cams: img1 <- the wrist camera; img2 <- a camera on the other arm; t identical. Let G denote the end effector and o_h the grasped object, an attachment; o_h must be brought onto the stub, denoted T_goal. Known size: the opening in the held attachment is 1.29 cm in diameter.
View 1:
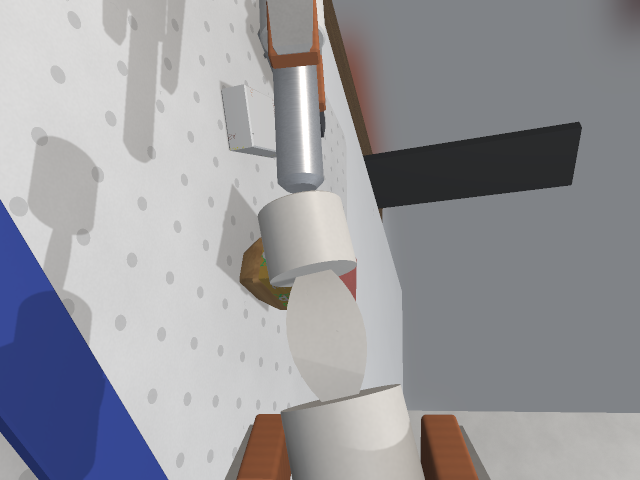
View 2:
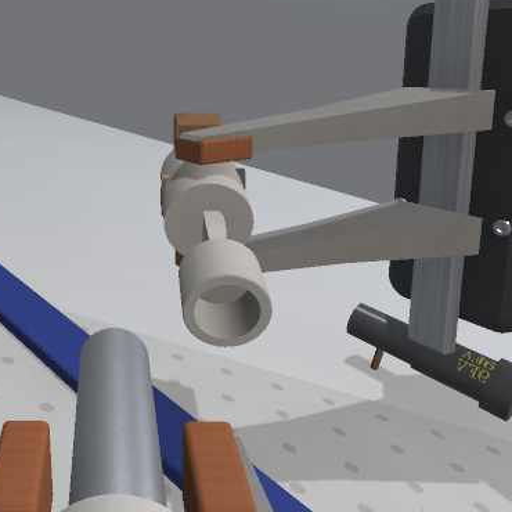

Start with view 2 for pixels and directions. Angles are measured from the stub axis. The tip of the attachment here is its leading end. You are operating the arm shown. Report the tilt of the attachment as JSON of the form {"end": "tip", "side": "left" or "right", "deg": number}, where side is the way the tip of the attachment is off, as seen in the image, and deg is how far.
{"end": "tip", "side": "left", "deg": 5}

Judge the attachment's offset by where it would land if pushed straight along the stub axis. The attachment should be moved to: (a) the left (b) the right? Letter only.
a

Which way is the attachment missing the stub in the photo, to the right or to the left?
It's missing it to the right.

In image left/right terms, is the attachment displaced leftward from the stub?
No

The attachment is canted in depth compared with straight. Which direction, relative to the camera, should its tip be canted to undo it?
Toward the camera

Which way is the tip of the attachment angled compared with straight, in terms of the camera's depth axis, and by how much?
Away from the camera, 8°

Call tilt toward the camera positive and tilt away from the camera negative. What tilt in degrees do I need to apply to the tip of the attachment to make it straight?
+8°
